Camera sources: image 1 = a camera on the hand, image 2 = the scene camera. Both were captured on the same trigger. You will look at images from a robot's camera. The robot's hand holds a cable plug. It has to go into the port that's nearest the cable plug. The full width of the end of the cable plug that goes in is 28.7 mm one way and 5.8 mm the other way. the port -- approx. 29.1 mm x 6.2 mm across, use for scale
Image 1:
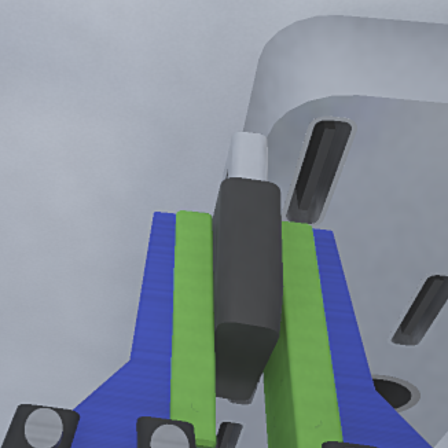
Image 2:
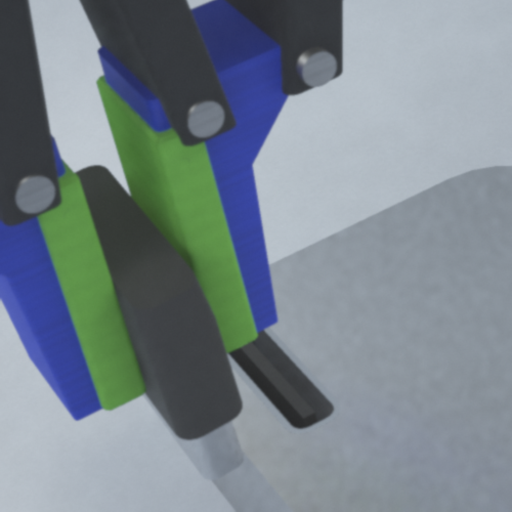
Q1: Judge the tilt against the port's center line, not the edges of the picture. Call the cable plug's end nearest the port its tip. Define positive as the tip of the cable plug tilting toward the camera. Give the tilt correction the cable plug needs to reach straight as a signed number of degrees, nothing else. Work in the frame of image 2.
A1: 6
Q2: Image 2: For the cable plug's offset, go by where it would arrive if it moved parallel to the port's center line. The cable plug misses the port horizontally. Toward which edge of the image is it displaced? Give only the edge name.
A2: left
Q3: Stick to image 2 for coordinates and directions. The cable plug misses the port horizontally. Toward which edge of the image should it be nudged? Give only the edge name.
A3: right
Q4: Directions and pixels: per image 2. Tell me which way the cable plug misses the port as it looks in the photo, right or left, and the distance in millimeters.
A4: Left, 13 millimeters
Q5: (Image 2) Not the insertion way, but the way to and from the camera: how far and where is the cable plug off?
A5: 5 mm too close to the camera
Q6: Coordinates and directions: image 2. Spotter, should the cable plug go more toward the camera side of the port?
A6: No
